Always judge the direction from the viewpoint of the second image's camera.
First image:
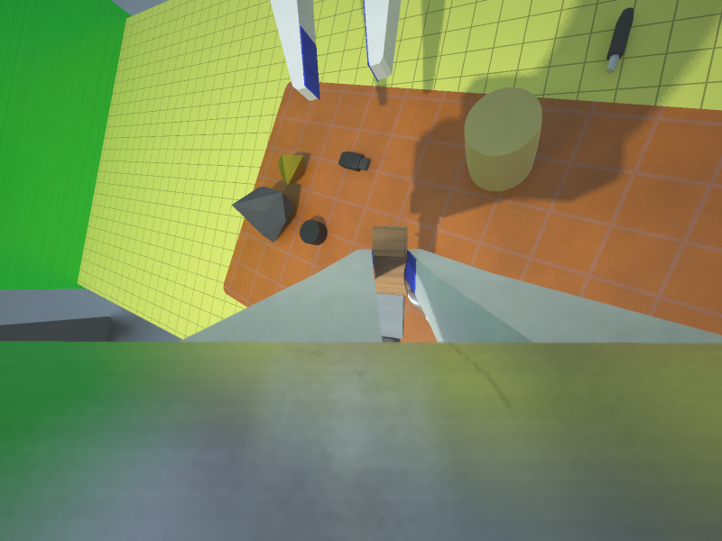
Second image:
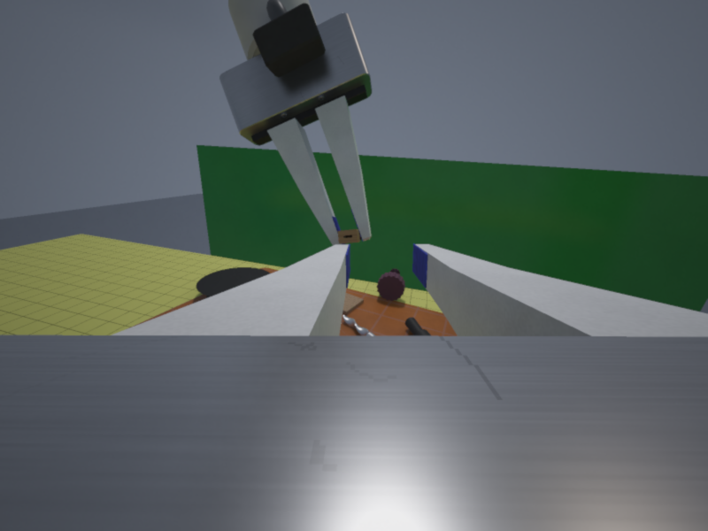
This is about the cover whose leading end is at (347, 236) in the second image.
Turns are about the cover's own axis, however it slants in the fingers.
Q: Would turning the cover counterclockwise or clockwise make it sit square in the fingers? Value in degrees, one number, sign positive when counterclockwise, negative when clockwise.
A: 15
